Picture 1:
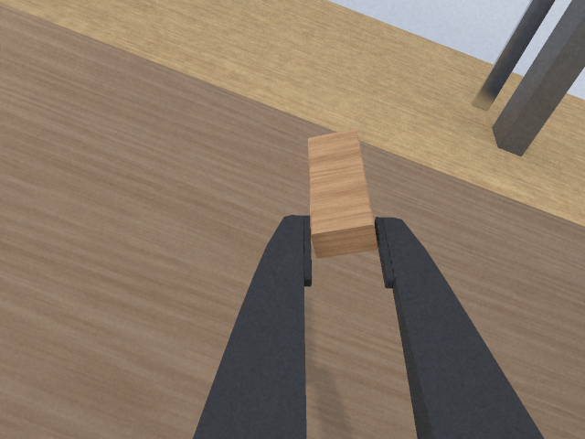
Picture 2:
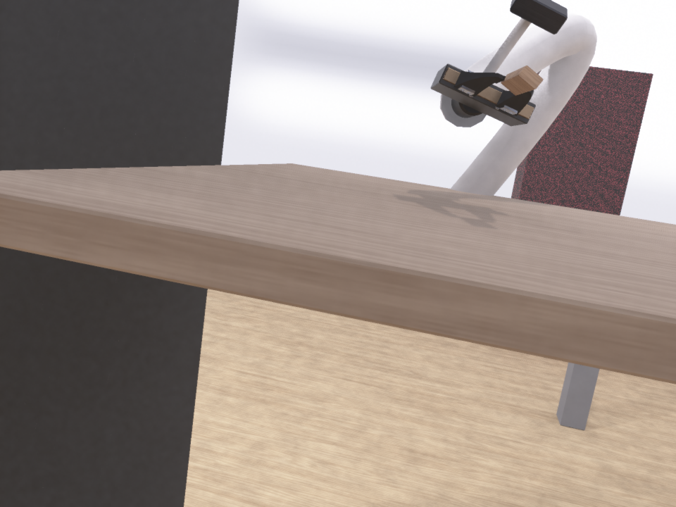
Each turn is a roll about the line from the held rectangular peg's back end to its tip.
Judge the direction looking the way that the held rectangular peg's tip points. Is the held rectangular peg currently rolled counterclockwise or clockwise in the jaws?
Counterclockwise
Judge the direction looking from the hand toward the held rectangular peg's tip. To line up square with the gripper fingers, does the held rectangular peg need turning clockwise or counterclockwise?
Clockwise
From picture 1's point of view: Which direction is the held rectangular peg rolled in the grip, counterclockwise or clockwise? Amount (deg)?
14° counterclockwise
